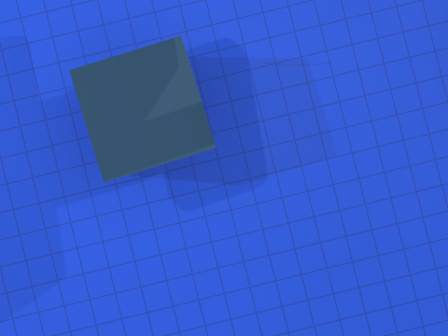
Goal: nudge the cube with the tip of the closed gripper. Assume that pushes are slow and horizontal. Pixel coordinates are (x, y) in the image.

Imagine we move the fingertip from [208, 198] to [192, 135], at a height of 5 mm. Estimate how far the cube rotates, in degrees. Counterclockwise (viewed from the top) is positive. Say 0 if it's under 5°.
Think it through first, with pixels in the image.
In the image, it goes mostly up.
The center of mass is at [140, 112].
The push's line passes right of the center of mass.
Pushing up, right of the center of mass, turns it counterclockwise.
Answer: 24
